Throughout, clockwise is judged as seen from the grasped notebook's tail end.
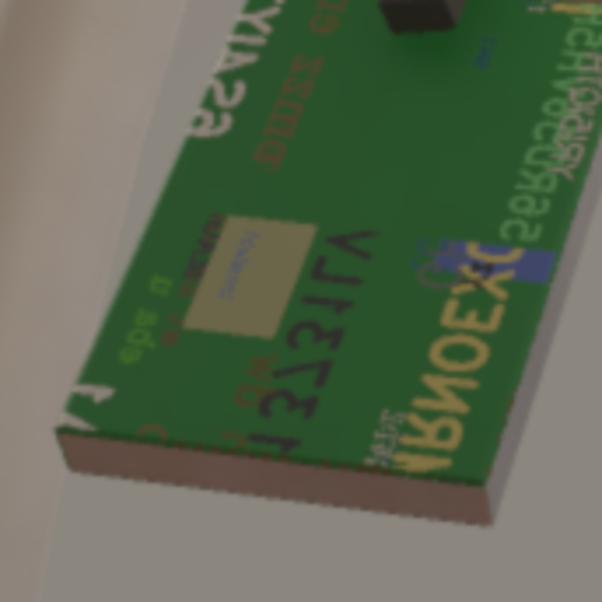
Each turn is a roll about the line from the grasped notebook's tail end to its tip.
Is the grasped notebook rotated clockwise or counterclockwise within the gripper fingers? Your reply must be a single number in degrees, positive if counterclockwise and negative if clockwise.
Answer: 13

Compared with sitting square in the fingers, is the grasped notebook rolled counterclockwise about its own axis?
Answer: Yes
